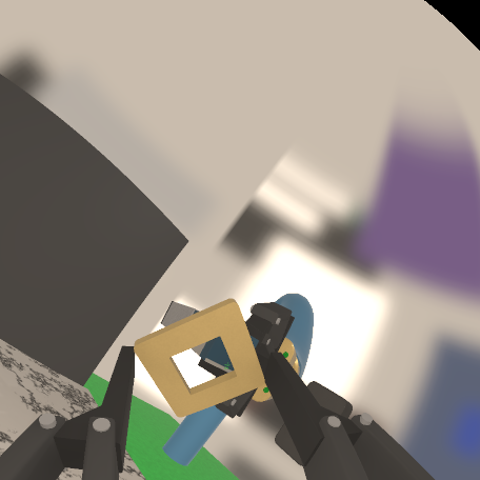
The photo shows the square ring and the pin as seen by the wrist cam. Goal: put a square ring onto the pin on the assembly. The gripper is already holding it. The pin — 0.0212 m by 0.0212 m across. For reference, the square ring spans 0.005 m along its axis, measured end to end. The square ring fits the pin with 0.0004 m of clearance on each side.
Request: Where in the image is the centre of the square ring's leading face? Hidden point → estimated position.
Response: (203, 361)
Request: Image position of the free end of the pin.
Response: (232, 350)
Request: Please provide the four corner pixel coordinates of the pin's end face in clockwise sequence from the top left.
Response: (226, 320), (259, 340), (238, 377), (204, 360)
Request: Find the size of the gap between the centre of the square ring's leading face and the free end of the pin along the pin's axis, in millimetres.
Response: 10.3
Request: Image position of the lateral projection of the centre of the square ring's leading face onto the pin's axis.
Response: (242, 356)
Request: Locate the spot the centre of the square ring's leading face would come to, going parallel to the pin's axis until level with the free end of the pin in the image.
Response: (196, 355)
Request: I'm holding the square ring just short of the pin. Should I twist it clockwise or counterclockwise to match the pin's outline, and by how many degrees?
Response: Counterclockwise, 34 degrees.
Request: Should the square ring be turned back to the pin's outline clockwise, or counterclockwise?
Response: counterclockwise
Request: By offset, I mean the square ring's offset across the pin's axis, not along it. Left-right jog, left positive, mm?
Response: -18.5 mm
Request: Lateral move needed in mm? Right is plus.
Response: 18.5 mm
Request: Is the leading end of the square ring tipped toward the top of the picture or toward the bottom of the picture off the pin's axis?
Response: Up
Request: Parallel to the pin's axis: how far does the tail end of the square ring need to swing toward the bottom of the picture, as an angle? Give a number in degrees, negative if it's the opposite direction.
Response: -17
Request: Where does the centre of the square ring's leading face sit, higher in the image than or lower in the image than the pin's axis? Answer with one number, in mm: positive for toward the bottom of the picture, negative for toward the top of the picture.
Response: 1.3
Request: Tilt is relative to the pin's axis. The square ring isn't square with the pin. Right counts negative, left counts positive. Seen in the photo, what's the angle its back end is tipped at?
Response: 9°
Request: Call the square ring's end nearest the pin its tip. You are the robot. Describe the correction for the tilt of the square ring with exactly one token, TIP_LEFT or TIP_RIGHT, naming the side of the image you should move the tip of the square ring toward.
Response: TIP_LEFT
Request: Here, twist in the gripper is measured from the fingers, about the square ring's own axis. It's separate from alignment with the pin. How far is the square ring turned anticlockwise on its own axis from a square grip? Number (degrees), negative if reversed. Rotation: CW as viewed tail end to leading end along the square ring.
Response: 30
